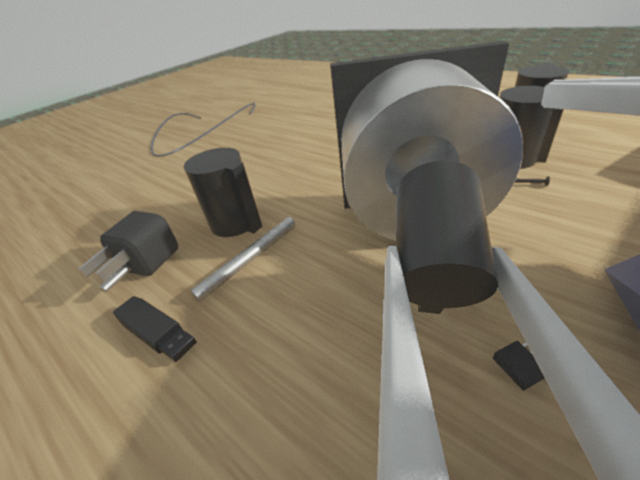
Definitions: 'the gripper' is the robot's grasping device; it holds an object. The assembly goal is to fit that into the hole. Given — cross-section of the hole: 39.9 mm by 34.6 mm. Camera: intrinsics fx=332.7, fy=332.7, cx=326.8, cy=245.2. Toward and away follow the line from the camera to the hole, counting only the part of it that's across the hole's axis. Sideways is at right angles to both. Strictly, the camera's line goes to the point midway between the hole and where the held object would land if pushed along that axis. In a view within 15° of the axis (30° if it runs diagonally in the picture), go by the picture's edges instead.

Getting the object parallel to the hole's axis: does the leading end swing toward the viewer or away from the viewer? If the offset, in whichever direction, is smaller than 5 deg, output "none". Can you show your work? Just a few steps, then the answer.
If it were straight, the object would be seen about 36° from end-on
It's seen about 47° from end-on
Its back end leans 47 - 36 = 11° away from the viewer, so its leading end points toward the viewer
=> Away
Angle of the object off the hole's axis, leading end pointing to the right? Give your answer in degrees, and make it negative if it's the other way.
14
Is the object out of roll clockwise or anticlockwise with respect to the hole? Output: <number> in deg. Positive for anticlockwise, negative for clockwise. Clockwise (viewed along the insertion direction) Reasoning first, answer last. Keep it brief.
Across its leading end, its midline runs from [397, 187] to [477, 194]
Matched to the hole, that would run from [397, 191] to [479, 191]
So it's rolled about 7° clockwise
=> -7
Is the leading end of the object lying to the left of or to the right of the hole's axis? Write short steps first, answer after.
Leading end at [437, 191], hole at [422, 171]
Gap along the axis ≈ 19.9 mm
Pushed straight in, it lands at [426, 168]
Its miss has a component of 5.4 px to the right
Scale that way ≈ 2.26 px/mm
Offset = 5.4 / 2.26 = 2.4 mm
=> Right
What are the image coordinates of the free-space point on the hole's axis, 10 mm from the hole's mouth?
[426, 181]
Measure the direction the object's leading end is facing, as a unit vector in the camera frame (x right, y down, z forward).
[0.13, -0.83, 0.55]
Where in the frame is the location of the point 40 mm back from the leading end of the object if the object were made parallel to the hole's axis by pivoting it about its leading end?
[466, 254]
